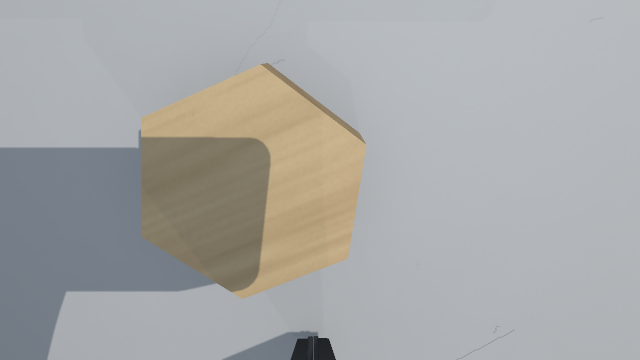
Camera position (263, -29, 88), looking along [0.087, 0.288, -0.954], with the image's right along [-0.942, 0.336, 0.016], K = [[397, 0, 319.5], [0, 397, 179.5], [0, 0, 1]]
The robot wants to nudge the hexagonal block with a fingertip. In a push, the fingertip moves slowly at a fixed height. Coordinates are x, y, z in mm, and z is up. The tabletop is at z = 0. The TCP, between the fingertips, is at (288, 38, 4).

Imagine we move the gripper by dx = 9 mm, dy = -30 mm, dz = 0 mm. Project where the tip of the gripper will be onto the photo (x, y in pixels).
(232, 259)

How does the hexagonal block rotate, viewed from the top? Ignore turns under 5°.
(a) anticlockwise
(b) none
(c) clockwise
c

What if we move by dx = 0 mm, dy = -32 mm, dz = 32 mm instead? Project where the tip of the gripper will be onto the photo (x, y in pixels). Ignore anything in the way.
(242, 331)

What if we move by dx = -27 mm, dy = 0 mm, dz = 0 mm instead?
(413, 318)
